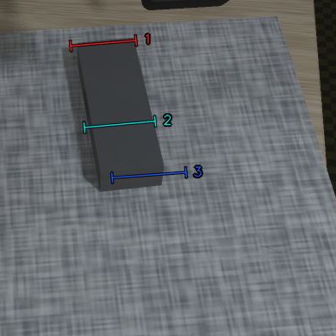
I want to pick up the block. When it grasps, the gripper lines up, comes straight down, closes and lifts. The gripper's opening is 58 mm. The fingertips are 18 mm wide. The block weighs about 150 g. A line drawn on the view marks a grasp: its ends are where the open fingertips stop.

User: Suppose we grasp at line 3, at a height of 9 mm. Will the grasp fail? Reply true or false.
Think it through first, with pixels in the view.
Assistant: Open fingertips: (112, 177) and (185, 172)
Way in: a finger hits the block at (111, 156).
Answer: true
